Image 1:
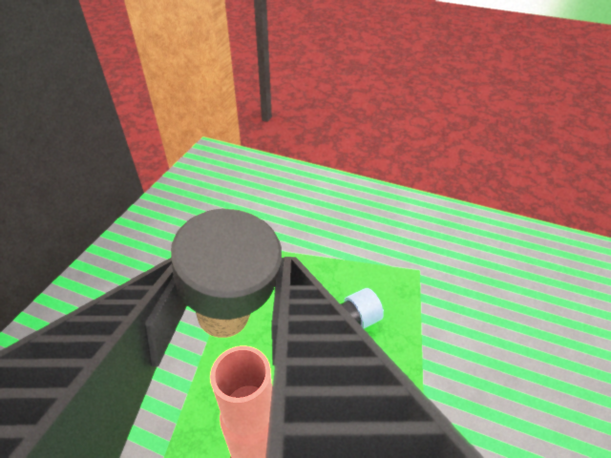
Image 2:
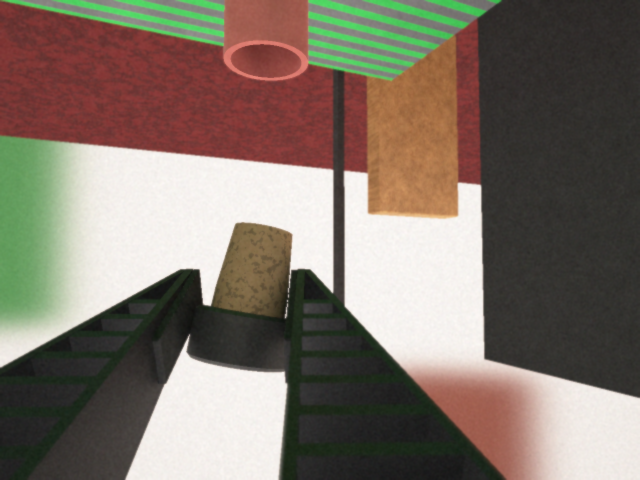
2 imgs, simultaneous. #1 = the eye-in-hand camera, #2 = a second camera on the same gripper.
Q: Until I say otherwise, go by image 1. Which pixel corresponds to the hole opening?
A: [240, 372]
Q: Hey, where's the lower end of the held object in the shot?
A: [223, 314]
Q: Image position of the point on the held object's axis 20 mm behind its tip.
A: [225, 280]
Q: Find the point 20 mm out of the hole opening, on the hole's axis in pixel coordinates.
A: [235, 347]
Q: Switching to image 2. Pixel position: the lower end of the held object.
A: [264, 230]
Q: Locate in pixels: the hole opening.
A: [266, 62]
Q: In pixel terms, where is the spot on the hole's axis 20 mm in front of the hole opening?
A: [265, 130]
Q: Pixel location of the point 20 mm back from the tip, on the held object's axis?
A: [250, 303]
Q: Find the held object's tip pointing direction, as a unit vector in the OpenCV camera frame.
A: [0.16, -0.97, 0.16]
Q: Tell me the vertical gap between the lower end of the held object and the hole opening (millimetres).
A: 49
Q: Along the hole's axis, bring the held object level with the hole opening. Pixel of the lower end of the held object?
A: [265, 54]
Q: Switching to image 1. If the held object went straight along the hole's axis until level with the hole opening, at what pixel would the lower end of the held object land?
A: [238, 383]
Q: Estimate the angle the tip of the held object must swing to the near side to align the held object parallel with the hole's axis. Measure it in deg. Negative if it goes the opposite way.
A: 8.4
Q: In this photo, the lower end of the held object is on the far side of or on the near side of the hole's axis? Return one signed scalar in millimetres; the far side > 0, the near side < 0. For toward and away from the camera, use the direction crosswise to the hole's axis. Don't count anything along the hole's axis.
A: -4
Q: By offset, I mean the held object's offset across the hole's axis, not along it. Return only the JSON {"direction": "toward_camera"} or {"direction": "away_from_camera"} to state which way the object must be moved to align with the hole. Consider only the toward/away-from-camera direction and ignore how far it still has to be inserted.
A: {"direction": "away_from_camera"}
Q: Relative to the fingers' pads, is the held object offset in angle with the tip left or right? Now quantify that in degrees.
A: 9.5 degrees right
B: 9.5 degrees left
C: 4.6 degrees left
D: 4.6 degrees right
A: B
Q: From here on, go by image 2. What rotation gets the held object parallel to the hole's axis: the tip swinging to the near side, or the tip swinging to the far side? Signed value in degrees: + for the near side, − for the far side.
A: 4.8
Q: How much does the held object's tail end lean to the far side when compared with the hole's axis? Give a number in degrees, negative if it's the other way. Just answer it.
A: -4.8
